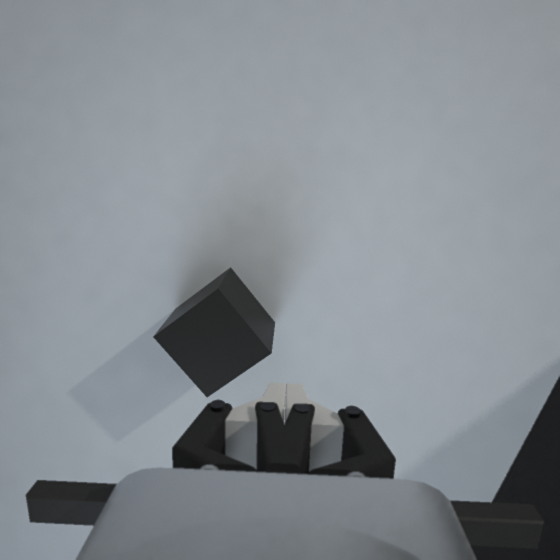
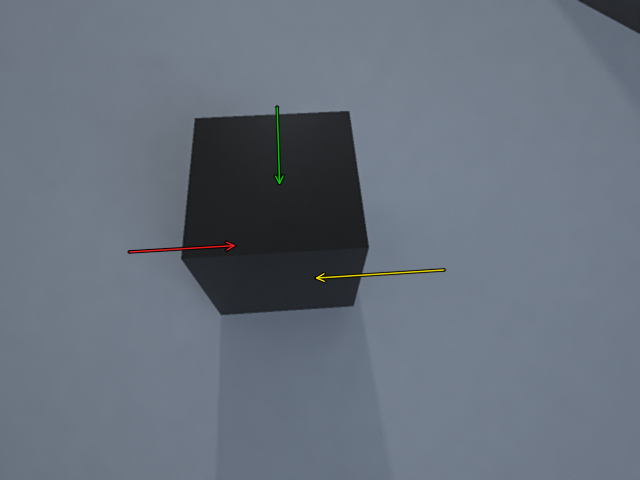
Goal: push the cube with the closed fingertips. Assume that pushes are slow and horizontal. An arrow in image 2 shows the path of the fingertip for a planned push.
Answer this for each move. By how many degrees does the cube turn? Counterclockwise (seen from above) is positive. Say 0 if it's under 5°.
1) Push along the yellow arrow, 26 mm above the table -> -33
